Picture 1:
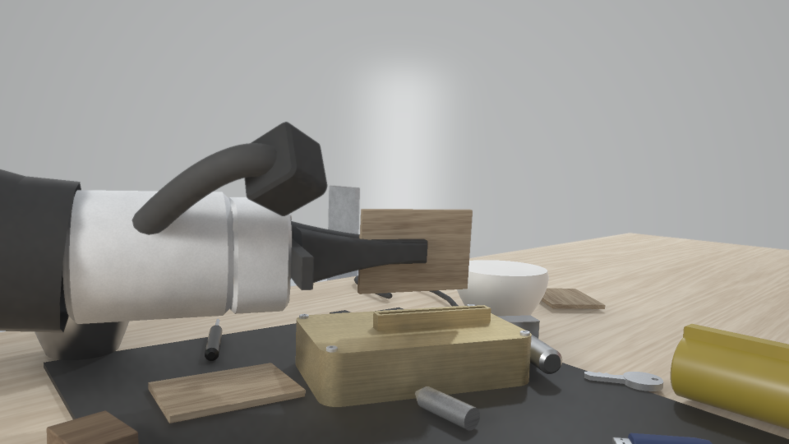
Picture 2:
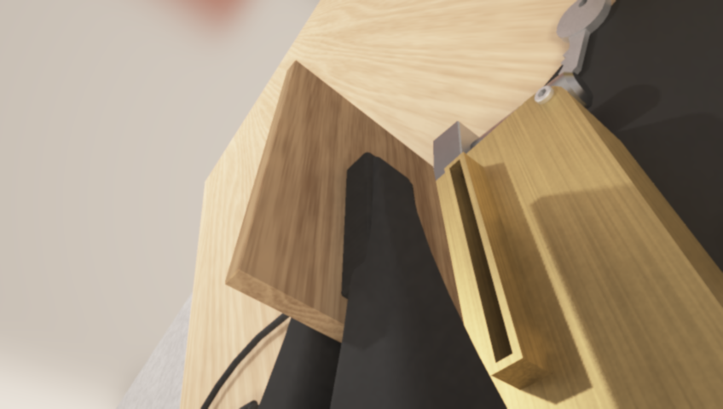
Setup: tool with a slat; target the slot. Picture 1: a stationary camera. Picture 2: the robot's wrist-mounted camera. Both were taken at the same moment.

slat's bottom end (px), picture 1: [414, 290]
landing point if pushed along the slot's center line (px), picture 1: [413, 310]
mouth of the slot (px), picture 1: [433, 310]
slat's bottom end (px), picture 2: [444, 257]
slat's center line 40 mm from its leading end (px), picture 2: [302, 161]
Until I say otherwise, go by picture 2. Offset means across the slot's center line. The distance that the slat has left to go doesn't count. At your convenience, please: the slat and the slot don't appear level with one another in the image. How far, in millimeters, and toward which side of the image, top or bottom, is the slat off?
Toward the bottom, 7.3 mm
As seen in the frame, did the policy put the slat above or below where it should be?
Below
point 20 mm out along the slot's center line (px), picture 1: [435, 276]
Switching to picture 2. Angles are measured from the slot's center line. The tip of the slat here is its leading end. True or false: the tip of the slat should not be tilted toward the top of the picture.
False
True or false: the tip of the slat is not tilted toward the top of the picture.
True
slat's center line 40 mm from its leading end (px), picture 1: [417, 222]
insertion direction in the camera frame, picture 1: [-0.03, 0.99, 0.10]
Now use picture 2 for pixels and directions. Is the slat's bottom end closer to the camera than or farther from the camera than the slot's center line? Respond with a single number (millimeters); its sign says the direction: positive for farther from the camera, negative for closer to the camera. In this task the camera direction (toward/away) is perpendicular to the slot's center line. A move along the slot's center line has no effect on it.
-10.3
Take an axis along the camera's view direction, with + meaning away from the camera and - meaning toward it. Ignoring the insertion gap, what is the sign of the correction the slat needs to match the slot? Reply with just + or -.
+
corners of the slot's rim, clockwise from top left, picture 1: [377, 312], [483, 306], [486, 307], [380, 314]
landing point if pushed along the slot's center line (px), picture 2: [480, 279]
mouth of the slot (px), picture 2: [473, 240]
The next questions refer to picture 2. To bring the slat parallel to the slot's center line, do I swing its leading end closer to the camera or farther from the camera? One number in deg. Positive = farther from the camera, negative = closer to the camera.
-1
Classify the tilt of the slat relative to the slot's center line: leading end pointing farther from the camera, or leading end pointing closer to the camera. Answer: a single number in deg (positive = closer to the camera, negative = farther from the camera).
-1
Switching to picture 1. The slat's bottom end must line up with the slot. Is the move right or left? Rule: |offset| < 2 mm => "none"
right
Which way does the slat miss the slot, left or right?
left
